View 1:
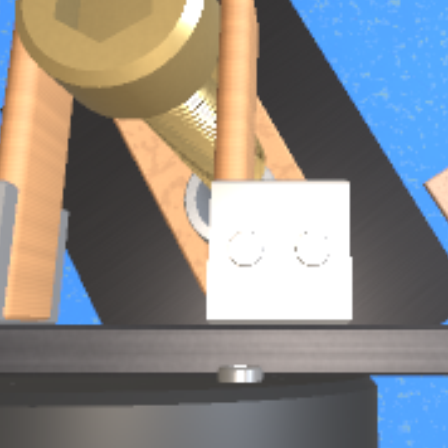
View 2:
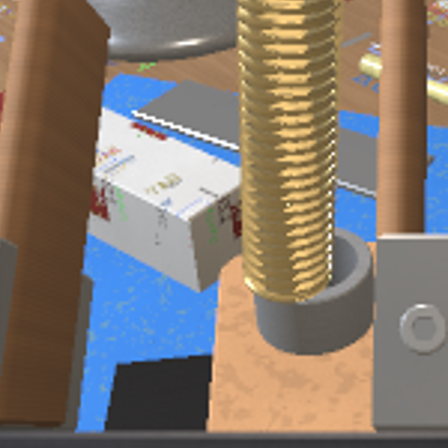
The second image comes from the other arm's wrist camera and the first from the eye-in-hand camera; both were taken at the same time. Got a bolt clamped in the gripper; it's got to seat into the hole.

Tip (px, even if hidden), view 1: (233, 164)
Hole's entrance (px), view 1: (231, 198)
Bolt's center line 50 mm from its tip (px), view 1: (183, 96)
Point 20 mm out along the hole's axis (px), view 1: (226, 183)
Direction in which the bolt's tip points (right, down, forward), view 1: [0.09, 0.37, 0.92]
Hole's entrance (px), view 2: (311, 261)
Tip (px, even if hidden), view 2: (288, 272)
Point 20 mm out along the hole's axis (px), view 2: (303, 170)
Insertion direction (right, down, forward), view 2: [0.01, 0.88, 0.48]
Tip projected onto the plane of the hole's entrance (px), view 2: (289, 285)
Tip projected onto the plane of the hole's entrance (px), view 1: (234, 166)
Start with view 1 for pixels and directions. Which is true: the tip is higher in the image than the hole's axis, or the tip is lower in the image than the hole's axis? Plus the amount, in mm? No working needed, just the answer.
Higher, 7 mm
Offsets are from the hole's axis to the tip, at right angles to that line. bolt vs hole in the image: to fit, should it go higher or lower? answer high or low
low
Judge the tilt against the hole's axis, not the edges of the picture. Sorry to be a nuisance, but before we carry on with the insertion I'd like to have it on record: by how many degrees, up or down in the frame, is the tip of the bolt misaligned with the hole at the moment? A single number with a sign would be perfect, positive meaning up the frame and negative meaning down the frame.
-2.4°
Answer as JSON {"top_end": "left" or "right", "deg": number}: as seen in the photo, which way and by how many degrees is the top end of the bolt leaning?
{"top_end": "left", "deg": 7.2}
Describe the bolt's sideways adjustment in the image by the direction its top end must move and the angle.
Right, 7.2°
